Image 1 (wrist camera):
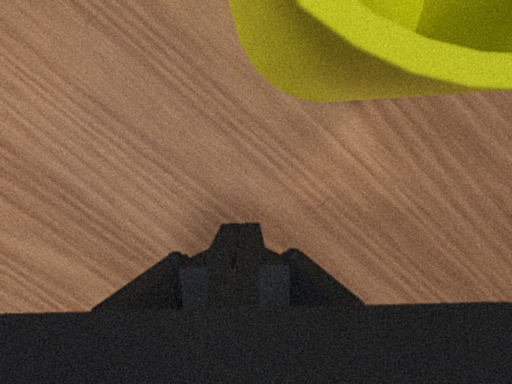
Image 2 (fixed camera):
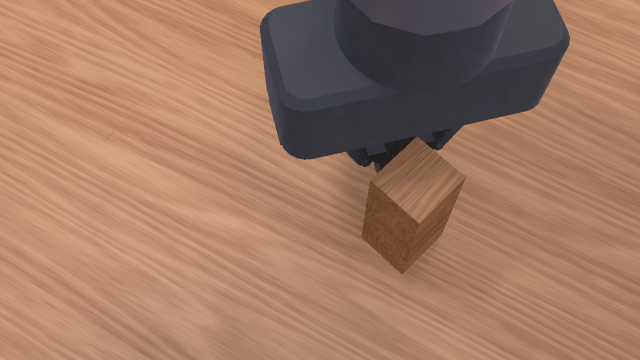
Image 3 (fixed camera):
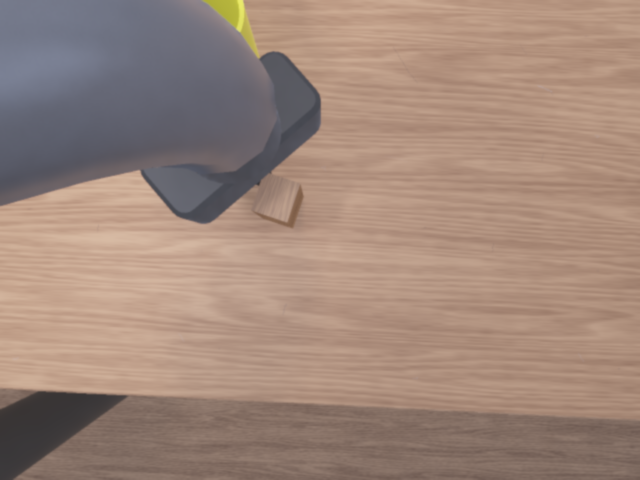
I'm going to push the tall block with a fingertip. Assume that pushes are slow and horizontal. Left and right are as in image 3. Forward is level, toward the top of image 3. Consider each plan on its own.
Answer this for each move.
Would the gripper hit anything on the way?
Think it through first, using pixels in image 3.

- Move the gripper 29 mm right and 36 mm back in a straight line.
Path of the gripper's tip: [257, 171] to [286, 208]
Height above the table: 11 mm to 11 mm
After 6 mm, a finger hits the tall block at [268, 178].
Answer: Yes.

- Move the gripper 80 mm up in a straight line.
Path of the gripper's tip: [257, 171] to [242, 150]
Height above the table: 11 mm to 91 mm
Nothing is in the way.
Answer: No.

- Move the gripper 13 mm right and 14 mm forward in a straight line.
Path of the gripper's tip: [257, 171] to [270, 157]
Height above the table: 11 mm to 11 mm
Nothing is in the way.
Answer: No.

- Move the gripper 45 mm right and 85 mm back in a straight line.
Path of the gripper's tip: [257, 171] to [303, 258]
Height above the table: 11 mm to 11 mm
After 6 mm, a finger hits the tall block at [268, 178].
Answer: Yes.

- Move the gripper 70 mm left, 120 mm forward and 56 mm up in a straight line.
Path of the gripper's tip: [257, 171] to [167, 19]
Height above the table: 11 mm to 67 mm
After 55 mm, a finger hits the mug at [227, 74].
Answer: Yes.
